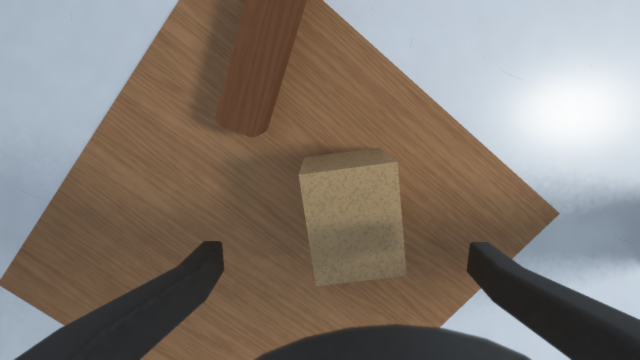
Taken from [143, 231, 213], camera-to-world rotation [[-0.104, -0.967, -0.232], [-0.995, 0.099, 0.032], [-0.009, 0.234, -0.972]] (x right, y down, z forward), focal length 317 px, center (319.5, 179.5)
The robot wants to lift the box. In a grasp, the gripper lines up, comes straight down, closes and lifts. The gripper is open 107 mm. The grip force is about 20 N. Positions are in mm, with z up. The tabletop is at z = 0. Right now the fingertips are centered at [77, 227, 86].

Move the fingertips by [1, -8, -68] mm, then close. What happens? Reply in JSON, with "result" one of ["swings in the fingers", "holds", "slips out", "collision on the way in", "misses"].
{"result": "holds"}
